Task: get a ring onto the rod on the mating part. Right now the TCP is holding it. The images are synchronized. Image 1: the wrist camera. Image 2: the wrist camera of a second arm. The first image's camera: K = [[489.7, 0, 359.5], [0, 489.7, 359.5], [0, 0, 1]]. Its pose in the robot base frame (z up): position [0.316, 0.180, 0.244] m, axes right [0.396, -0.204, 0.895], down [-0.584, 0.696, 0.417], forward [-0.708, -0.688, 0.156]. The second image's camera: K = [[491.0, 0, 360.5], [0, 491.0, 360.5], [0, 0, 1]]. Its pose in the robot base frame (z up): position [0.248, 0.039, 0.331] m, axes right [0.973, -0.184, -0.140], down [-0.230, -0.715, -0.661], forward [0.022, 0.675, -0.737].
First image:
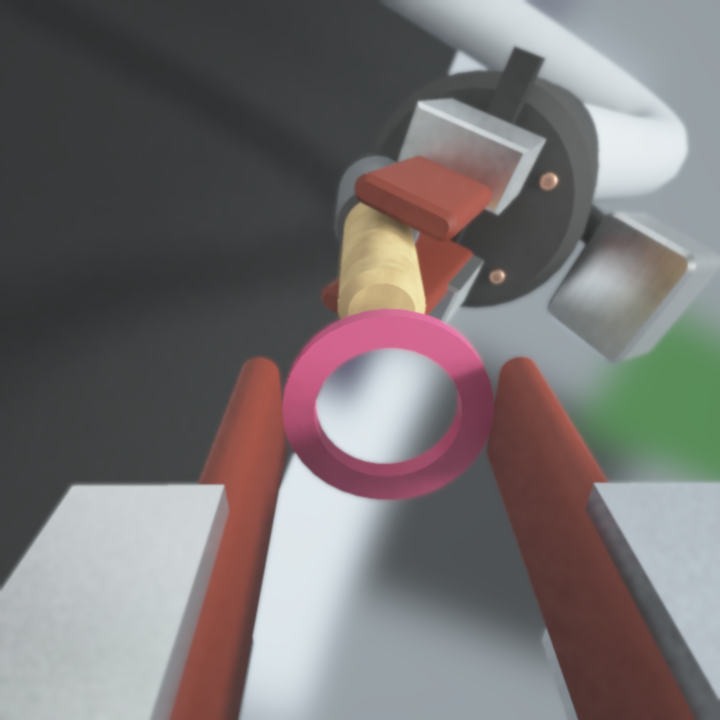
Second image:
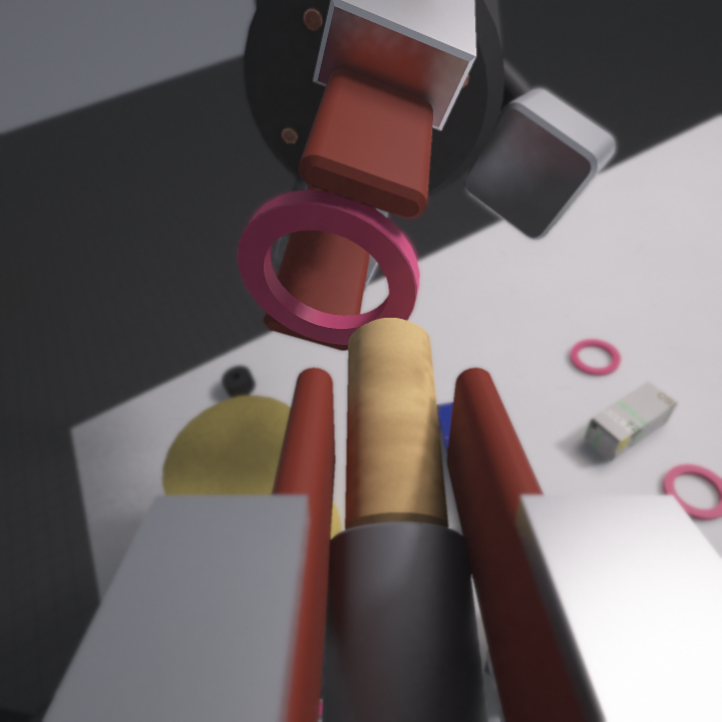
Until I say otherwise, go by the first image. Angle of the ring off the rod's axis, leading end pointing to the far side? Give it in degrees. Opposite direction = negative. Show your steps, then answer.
If it were straight, the ring would be seen about 43° from end-on
It's seen about 30° from end-on
Its tail end leans 43 - 30 = 13° to the near side, so its leading end points to the far side
Answer: 13
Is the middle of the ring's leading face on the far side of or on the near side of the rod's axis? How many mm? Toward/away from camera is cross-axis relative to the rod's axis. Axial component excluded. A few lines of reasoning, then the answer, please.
The first image: leading end at (386, 404), rod at (381, 313)
The second image: leading end at (325, 284), rod at (388, 337)
Let g be the gap along the axis, d the offset away from the first image's camera, and s the offset to the right in the first image
s ≈ 0.1 mm
In the first image it looks 17.4 mm out along the axis: 0.53 g + 0.85 d = 17.4
In the second image it looks 11.7 mm out along the axis: 0.79 g + 0.26 d + 0.55 s = 11.7
Solving: g = 10.1 mm, d = 14.2 mm
Answer: far side, 14.2 mm
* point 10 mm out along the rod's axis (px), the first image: (383, 344)
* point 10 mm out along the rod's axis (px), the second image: (387, 301)
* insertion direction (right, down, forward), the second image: [0.00, 0.82, -0.57]
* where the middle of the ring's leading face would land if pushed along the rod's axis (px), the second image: (323, 321)
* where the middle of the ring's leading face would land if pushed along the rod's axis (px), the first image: (385, 371)
